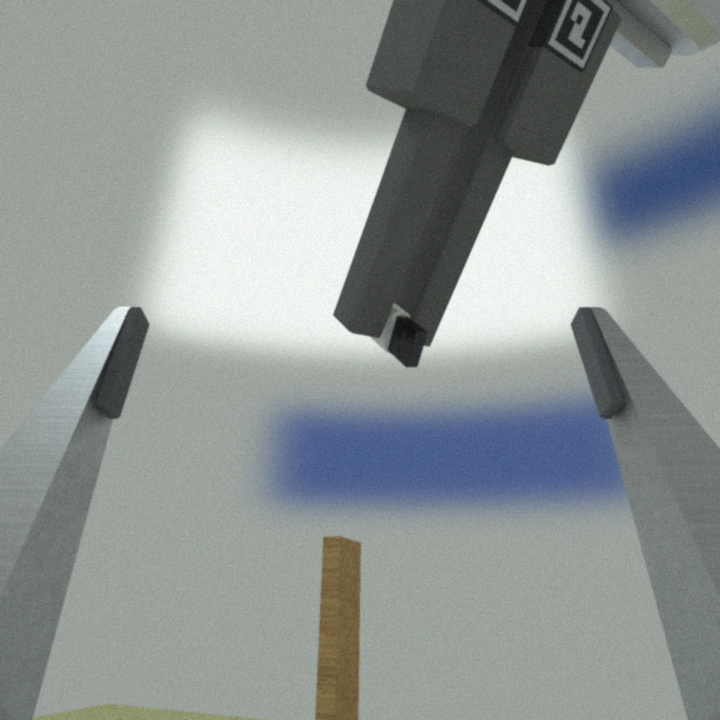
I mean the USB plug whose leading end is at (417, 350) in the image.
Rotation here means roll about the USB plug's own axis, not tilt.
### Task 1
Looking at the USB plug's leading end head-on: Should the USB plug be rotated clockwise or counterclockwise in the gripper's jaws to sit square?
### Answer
Clockwise
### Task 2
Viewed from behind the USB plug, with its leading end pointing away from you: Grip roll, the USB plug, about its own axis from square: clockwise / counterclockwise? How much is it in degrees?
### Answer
8 deg clockwise
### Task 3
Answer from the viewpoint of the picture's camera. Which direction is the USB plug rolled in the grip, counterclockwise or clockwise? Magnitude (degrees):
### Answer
8 deg counterclockwise
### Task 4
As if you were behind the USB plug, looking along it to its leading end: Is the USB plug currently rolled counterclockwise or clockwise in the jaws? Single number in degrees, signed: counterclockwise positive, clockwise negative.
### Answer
-8
